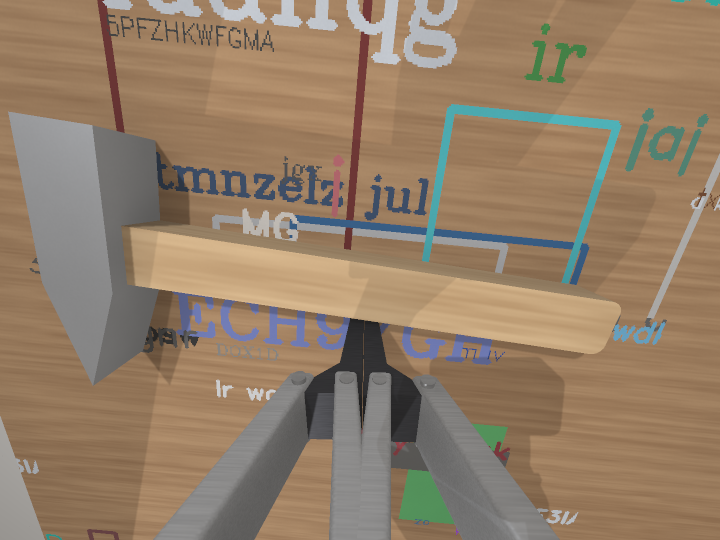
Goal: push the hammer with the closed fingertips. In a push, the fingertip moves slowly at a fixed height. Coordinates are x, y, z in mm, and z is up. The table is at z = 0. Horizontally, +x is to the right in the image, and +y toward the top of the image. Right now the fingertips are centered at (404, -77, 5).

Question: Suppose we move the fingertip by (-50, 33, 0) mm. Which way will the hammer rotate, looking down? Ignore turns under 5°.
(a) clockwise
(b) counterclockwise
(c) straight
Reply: b

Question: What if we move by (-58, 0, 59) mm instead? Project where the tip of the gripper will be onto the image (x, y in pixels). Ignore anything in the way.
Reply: (141, 451)

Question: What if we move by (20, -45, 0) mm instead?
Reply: (402, 413)
